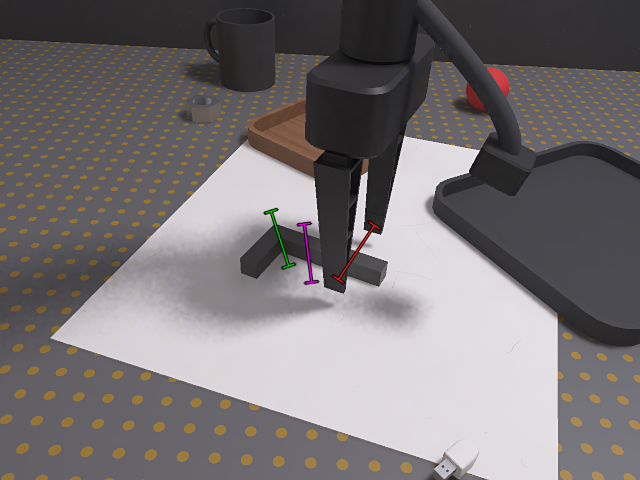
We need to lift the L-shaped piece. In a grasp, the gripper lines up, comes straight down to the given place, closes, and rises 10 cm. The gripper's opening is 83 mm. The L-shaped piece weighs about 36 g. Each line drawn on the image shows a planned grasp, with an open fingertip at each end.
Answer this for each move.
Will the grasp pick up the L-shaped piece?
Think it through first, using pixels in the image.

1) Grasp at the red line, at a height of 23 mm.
Open fingertips: [338, 279] and [374, 225]
Way in: clear.
Between the pads: nothing. They close 6 mm short of it.
Answer: No
